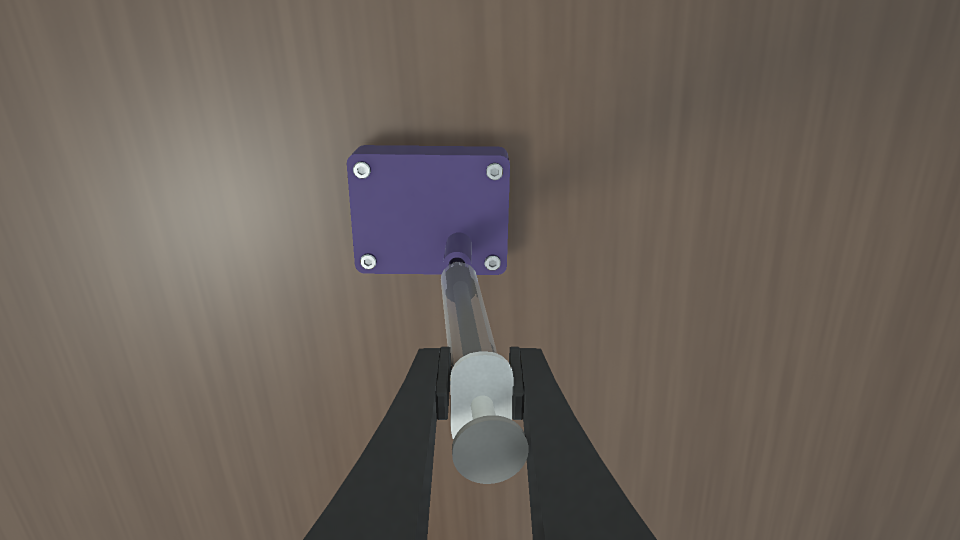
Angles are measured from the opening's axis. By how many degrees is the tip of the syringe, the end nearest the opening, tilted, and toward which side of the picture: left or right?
5° to the left
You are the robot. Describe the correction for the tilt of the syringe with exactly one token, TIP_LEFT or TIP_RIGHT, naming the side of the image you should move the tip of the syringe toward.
TIP_RIGHT
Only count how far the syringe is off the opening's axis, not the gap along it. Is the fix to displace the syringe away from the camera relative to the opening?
Yes
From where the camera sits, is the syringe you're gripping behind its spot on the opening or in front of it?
In front
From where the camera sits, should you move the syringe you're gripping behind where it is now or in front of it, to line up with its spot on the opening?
Behind
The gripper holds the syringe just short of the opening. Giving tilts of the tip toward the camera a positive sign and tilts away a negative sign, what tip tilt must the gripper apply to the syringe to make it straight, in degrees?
+3°
